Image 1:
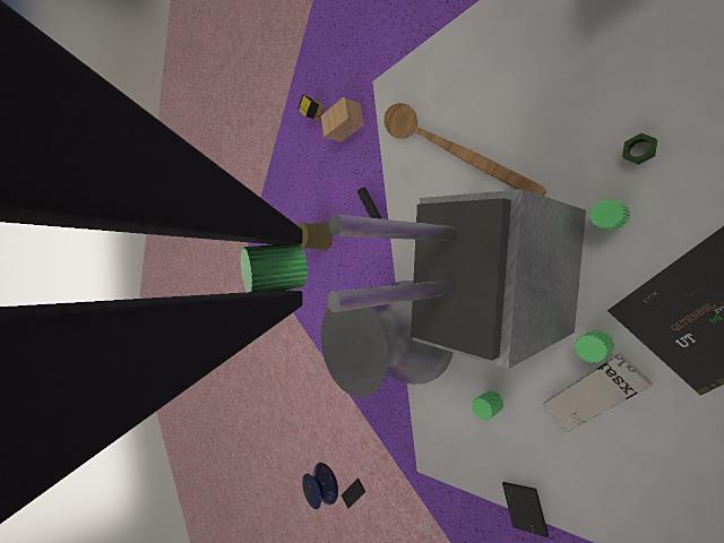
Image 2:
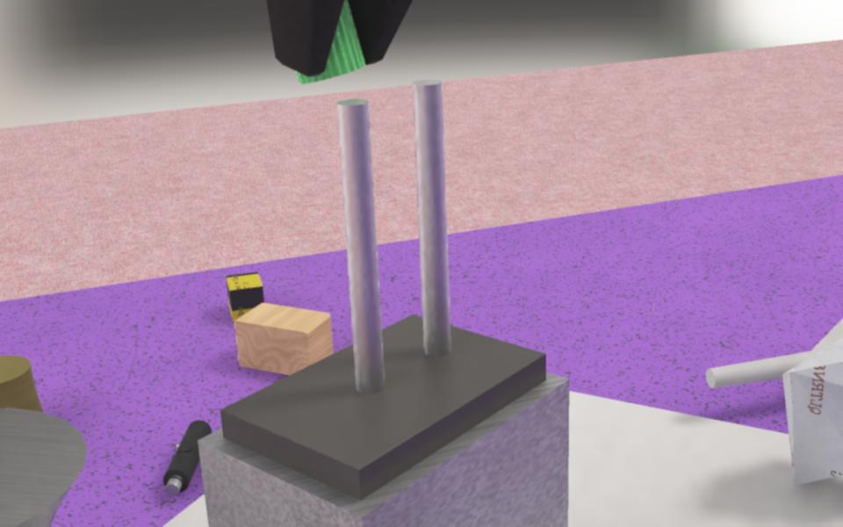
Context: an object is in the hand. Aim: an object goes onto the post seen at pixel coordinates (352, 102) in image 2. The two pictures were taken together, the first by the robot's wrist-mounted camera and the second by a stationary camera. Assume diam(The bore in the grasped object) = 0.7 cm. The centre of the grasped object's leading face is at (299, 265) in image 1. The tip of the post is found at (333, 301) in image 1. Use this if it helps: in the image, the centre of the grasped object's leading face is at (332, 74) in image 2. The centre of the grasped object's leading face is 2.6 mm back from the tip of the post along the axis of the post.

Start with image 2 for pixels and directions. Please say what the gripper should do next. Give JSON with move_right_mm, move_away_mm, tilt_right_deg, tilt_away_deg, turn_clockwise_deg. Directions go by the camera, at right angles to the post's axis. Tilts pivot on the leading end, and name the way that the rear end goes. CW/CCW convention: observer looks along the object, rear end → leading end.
{"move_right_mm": 3.9, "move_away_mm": -18.7, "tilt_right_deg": 12, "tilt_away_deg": -5, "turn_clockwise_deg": 0}
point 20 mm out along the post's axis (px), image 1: (276, 309)
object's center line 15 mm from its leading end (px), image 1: (254, 270)
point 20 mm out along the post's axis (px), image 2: (346, 3)
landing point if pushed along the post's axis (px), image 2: (333, 86)
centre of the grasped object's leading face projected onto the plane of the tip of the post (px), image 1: (305, 265)

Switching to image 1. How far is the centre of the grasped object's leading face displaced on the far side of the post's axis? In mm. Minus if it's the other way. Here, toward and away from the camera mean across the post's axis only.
14
